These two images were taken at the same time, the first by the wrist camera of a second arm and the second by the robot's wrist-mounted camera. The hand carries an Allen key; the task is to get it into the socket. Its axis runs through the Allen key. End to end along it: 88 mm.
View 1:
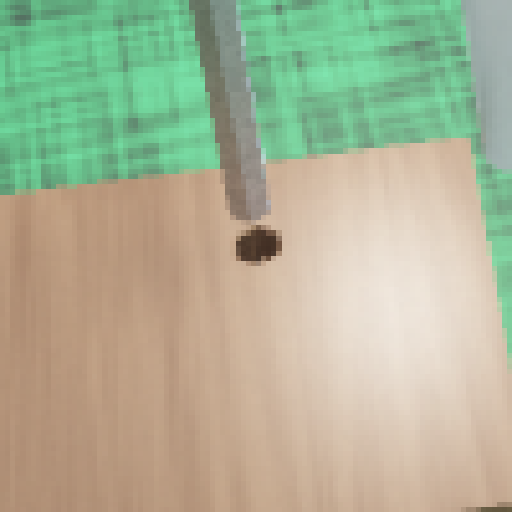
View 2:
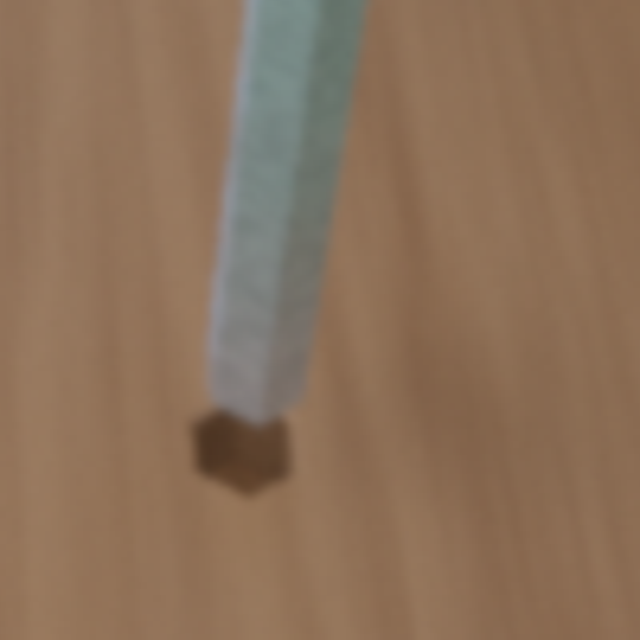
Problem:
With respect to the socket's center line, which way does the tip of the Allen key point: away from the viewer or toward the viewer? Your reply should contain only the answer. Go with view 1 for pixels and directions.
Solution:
Toward

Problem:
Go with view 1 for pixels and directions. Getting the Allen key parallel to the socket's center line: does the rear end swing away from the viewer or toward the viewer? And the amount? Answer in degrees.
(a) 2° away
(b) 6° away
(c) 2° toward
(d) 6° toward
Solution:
c

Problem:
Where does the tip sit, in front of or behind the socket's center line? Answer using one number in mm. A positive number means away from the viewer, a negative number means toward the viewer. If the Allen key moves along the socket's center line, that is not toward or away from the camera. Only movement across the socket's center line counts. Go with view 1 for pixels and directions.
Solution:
1
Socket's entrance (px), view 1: [257, 245]
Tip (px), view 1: [250, 208]
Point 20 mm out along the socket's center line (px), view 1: [240, 158]
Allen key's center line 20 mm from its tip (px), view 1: [233, 113]
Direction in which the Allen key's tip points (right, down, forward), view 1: [-0.02, 0.69, 0.72]
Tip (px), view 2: [254, 381]
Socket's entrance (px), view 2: [245, 443]
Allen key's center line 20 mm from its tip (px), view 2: [279, 194]
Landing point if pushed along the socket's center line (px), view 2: [245, 452]
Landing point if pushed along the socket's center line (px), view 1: [257, 242]

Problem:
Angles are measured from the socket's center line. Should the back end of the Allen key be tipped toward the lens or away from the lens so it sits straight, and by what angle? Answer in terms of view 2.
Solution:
Away from the lens, 2°

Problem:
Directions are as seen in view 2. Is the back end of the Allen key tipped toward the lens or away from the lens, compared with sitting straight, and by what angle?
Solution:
Toward the lens, 2°
